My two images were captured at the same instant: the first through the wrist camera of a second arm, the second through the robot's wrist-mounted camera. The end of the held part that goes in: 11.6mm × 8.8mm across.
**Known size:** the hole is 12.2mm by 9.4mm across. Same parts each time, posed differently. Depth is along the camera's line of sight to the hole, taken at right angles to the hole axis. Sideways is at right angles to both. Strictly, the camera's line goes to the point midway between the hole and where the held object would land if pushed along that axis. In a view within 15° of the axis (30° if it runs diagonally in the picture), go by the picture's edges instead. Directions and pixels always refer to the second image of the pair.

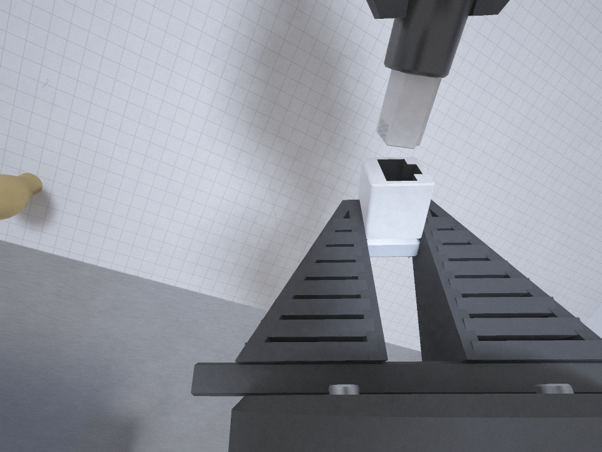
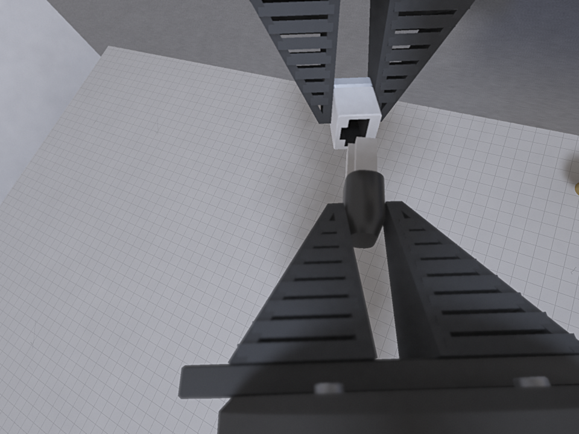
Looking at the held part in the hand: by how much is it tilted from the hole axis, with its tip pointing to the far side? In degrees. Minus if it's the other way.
-2
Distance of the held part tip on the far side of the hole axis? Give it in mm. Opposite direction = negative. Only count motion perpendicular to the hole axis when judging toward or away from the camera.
+1.2
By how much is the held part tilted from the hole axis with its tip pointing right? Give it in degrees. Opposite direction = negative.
+10
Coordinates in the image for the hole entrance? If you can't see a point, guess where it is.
(356, 133)
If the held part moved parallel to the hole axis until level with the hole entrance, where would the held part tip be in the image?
(360, 134)
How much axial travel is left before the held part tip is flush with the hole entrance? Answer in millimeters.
7.3 mm

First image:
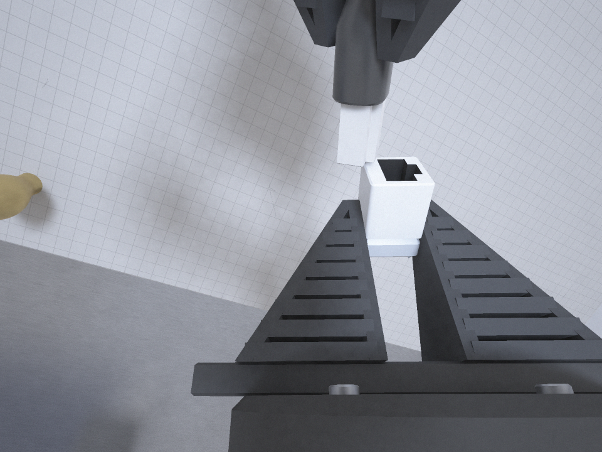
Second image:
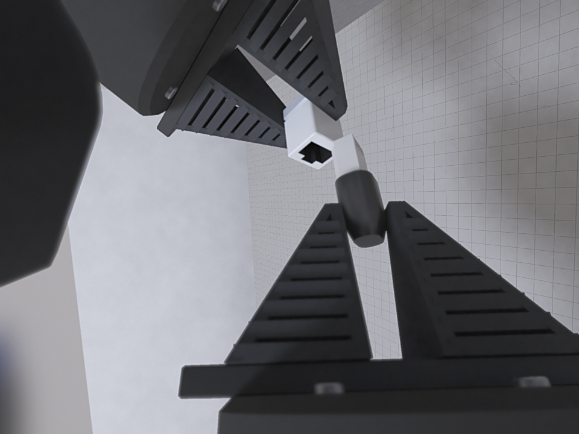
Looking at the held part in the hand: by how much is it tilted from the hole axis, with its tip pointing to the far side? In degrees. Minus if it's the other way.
-1
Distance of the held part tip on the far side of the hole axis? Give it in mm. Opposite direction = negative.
-1.4
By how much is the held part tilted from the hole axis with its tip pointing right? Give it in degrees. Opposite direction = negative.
+1
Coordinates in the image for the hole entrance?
(317, 153)
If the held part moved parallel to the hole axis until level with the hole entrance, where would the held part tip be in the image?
(348, 143)
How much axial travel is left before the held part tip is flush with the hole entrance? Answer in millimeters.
1.1 mm
